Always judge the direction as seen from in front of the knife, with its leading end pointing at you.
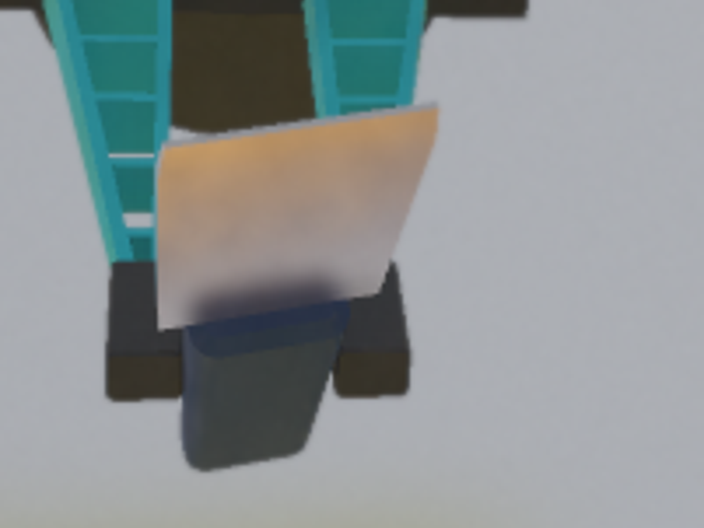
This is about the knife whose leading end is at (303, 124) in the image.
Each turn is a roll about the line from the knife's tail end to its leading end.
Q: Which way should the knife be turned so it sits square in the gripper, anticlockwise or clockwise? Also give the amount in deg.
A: clockwise, 9°
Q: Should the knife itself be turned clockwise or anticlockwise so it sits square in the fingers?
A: clockwise
